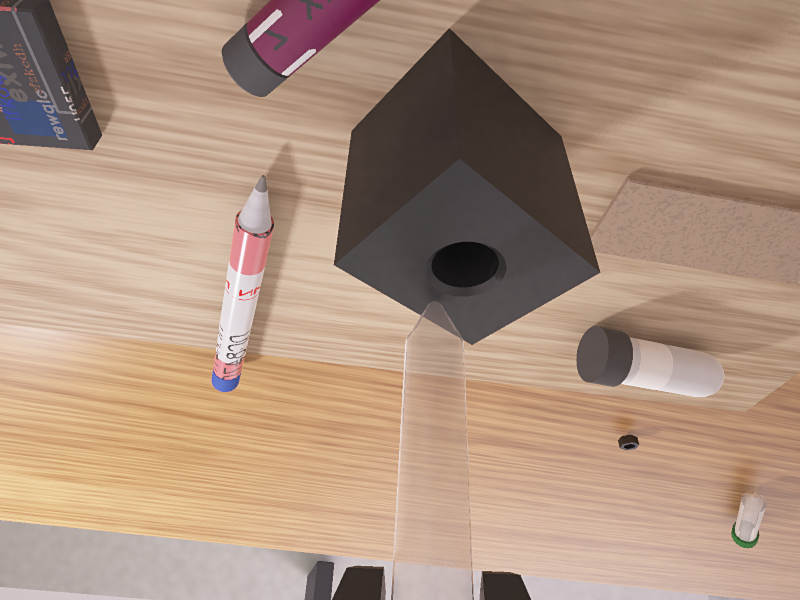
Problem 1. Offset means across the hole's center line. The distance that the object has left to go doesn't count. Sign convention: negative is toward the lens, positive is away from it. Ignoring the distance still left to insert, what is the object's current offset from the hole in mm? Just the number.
11.5

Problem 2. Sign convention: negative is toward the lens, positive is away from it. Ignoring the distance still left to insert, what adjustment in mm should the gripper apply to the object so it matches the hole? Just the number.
-11.5

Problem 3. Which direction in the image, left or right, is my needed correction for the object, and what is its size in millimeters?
Right, 8.0 mm

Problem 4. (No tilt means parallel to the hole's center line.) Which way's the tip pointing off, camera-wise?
Away from the camera.
